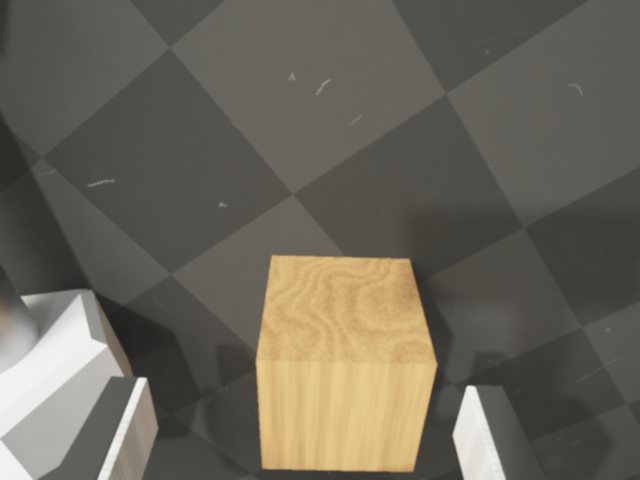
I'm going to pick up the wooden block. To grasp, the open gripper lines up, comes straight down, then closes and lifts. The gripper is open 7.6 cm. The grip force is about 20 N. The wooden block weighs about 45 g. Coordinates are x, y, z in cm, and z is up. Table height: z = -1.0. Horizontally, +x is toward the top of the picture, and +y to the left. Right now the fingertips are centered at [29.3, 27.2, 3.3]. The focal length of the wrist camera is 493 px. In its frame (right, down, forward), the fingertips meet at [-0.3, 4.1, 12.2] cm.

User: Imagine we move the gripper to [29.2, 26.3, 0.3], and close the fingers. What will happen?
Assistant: It's held firmly, and lifts cleanly.
